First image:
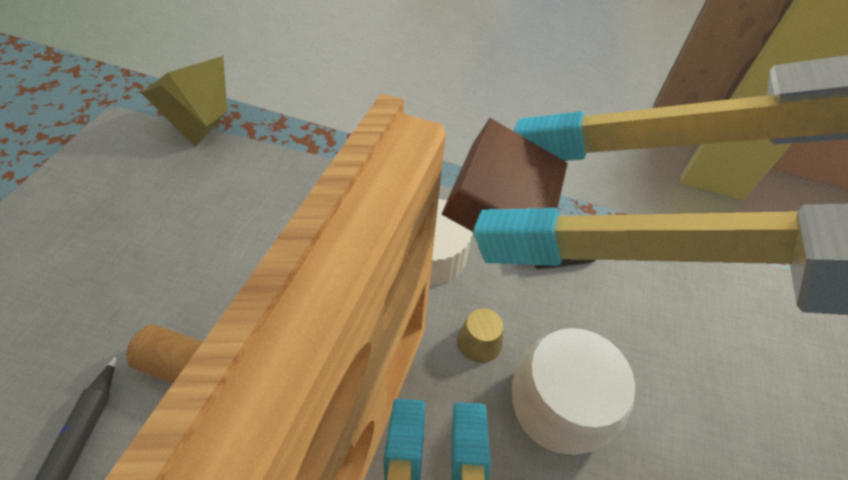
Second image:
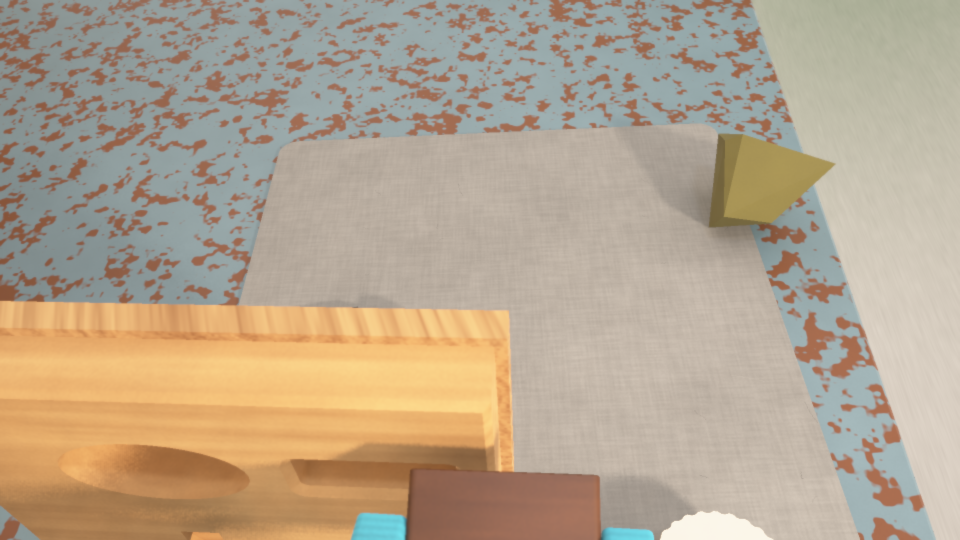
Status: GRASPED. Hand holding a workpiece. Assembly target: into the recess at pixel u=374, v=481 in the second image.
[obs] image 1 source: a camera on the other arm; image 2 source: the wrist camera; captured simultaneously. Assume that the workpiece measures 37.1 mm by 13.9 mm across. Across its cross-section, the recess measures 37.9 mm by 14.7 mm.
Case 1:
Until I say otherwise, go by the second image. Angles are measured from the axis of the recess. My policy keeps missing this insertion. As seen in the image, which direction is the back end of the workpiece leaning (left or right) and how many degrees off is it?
Right, 3 degrees

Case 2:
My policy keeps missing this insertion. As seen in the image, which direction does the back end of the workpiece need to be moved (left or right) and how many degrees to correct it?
Left, 3 degrees

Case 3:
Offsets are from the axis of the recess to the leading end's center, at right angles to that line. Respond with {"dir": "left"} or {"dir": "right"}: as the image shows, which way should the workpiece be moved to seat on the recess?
{"dir": "left"}

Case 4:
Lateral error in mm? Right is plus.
27.6 mm

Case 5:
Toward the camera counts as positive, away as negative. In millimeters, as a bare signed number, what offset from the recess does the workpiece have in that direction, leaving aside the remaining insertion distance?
21.7

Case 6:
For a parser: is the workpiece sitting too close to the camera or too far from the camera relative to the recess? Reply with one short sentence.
It is too close to the camera.

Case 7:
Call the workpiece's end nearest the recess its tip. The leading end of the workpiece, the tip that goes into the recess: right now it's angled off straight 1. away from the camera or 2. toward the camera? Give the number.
2

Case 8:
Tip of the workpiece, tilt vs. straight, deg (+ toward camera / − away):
19°
